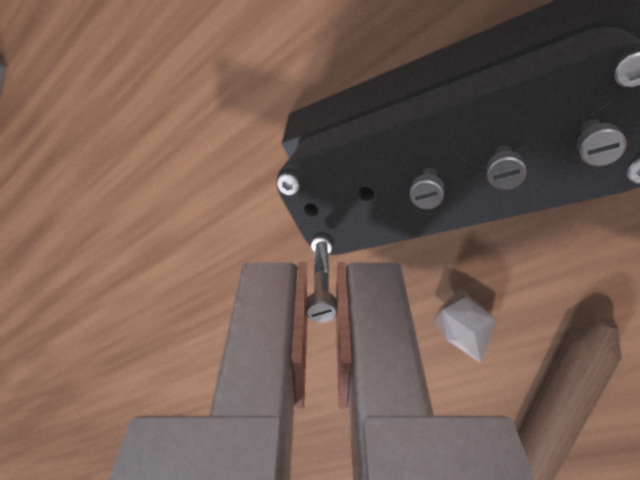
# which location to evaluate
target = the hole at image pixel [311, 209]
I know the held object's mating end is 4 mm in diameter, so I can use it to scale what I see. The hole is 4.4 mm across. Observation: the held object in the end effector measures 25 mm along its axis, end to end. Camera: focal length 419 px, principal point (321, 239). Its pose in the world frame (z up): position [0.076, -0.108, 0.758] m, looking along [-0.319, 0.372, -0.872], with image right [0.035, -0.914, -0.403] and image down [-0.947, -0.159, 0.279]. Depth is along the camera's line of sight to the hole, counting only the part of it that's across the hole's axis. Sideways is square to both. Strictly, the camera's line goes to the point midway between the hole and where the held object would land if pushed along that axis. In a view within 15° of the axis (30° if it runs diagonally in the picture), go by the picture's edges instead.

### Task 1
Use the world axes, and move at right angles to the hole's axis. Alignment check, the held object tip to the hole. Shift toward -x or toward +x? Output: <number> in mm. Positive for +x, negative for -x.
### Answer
8
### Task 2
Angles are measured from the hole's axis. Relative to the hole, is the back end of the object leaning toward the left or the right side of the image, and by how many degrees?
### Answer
Toward the right side, 15.8 degrees
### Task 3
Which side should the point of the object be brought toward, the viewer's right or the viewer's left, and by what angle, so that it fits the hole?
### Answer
The viewer's right, 15.8°
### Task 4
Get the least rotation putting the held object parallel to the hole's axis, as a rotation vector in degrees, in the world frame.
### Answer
[-15, 4, -4]
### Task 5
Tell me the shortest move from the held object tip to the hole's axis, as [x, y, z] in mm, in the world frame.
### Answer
[7.9, 3.8, 3.0]
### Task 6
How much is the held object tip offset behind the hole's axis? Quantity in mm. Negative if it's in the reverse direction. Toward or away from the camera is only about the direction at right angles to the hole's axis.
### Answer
6
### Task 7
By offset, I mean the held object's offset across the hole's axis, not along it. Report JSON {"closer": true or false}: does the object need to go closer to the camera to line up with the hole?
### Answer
{"closer": true}
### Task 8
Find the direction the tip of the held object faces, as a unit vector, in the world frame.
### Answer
[0.34, 0.39, -0.85]
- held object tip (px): (321, 245)
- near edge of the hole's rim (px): (314, 204)
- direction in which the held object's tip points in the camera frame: [0.00, -0.63, 0.78]
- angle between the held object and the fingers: 0.0°
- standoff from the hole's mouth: 5 mm
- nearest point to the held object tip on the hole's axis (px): (305, 219)
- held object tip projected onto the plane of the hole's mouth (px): (326, 235)
